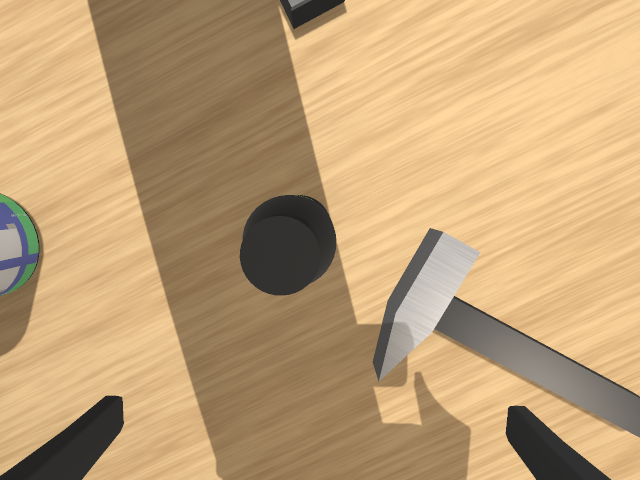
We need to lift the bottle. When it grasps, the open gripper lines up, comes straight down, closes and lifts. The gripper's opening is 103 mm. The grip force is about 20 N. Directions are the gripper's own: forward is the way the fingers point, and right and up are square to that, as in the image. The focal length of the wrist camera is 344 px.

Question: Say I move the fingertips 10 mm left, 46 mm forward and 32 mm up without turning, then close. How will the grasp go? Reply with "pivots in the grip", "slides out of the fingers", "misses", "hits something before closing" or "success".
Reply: success
